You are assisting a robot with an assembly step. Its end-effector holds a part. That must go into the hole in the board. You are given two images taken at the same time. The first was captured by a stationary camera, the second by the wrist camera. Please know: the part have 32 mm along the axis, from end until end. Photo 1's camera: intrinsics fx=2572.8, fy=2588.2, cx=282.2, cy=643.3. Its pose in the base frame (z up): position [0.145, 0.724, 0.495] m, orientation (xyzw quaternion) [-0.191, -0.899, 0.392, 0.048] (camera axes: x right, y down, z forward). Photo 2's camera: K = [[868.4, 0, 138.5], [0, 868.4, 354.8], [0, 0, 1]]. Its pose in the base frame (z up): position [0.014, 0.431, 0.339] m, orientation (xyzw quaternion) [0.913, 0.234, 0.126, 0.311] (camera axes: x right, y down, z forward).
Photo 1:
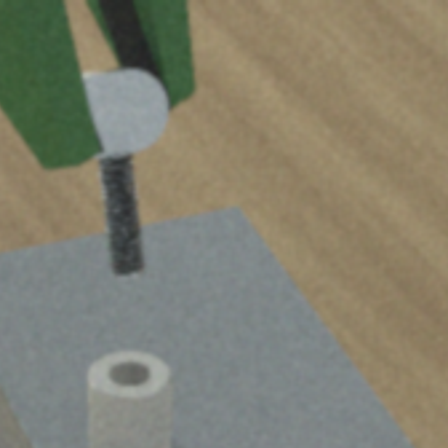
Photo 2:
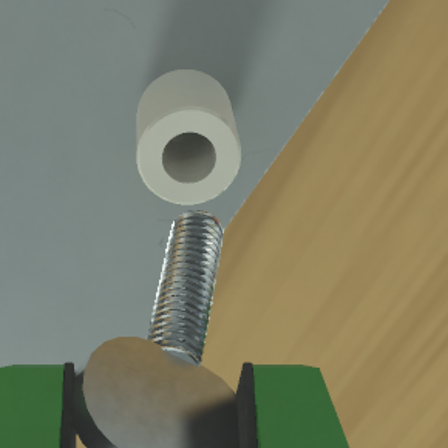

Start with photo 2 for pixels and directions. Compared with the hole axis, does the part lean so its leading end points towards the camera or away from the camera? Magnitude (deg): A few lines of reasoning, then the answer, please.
Leading end at (198, 228)
20 mm back along its center line: (170, 369)
If it were straight, that would be at (209, 328)
The difference has a component of 43.0 px away from the camera
At about 8.4 px/mm, that's 43.0 / 8.4 = 5.1 mm
Its rear end leans asin(5.1 / 20) = 15° that way, so its leading end points towards the camera
So: towards, 15 deg

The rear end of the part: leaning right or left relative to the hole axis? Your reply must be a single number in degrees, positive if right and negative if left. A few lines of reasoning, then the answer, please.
Leading end at (198, 228)
20 mm back along its center line: (170, 369)
If it were straight, that would be at (209, 328)
The difference has a component of 44.8 px left
At about 10.37 px/mm, that's 44.8 / 10.37 = 4.3 mm
Its rear end leans asin(4.3 / 20) = 12° that way, so its leading end points right
So: -12

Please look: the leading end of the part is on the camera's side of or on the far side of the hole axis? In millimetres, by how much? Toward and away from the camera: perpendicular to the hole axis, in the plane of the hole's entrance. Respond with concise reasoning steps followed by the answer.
Photo 2: leading end at (198, 228), hole at (189, 158)
Photo 1: leading end at (128, 273), hole at (129, 373)
Let g be the gap along the axis, d the offset away from photo 2's camera, and s the offset to the right in photo 2
s ≈ 0.1 mm
In photo 2 it looks 7.8 mm out along the axis: 0.4 g + 0.92 d = 7.8
In photo 1 it looks 15.9 mm out along the axis: 0.81 g + 0.31 d - 0.49 s = 15.9
Solving: g = 19.7 mm, d = -0.1 mm
So: camera's side, 0.1 mm
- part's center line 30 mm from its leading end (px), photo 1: (106, 85)
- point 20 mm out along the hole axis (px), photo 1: (128, 271)
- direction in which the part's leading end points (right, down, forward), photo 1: [0.09, 0.92, 0.39]
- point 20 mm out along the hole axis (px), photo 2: (197, 230)
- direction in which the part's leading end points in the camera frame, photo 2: [0.18, -0.78, 0.59]
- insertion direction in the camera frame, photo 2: [0.00, -0.59, 0.81]
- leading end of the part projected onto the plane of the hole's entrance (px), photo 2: (189, 157)
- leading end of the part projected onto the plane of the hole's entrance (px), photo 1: (129, 374)

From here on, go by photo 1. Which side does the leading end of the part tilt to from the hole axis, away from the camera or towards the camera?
towards

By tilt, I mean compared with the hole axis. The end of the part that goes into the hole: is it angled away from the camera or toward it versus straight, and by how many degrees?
Toward the camera, 19°
